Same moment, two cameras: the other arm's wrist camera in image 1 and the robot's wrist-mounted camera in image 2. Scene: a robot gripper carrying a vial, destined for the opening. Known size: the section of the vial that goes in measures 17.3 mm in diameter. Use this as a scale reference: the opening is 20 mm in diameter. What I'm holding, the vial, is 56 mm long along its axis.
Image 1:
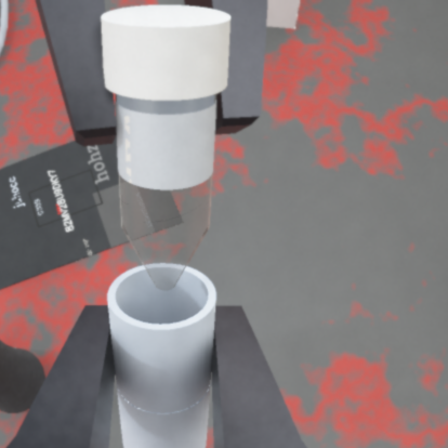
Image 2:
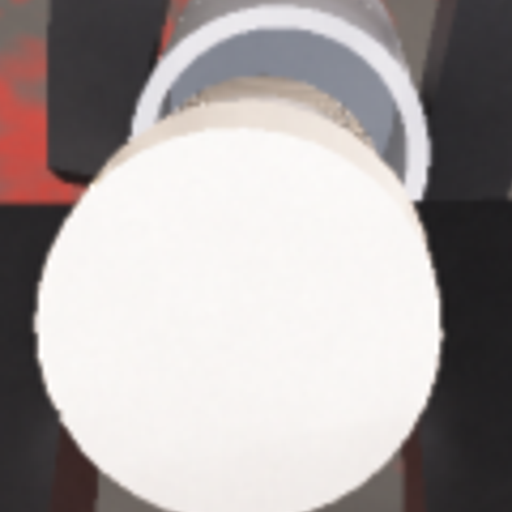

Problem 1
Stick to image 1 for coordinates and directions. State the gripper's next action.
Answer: It's lined up and straight, so push it straight in.
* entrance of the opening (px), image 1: [161, 293]
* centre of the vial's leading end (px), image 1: [165, 284]
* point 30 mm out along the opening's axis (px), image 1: [158, 164]
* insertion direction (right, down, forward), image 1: [0.02, 0.77, 0.64]
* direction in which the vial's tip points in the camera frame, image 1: [0.01, 0.75, 0.66]
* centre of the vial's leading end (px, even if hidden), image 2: [267, 165]
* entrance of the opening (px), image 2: [279, 154]
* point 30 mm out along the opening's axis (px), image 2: [274, 239]
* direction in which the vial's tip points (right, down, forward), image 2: [0.05, -0.17, 0.98]
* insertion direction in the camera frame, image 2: [0.04, -0.20, 0.98]
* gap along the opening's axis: 2 mm
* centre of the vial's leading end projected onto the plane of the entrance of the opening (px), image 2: [268, 160]
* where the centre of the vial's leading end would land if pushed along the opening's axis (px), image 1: [165, 292]
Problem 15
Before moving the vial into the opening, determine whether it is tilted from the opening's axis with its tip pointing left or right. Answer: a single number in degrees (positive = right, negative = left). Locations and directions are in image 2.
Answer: 1
